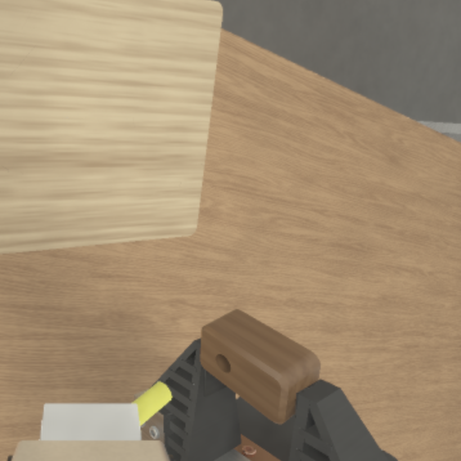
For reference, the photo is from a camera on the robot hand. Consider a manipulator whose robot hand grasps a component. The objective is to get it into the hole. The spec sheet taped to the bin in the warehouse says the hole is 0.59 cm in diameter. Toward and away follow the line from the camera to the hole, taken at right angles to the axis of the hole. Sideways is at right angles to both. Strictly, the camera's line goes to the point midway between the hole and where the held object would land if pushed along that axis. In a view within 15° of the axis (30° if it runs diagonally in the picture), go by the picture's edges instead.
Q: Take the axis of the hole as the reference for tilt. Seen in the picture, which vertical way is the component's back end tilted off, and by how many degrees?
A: Down, 7°
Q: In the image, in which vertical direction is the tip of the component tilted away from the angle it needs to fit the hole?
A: Up
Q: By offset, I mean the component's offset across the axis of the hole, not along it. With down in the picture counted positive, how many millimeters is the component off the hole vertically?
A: -2 mm
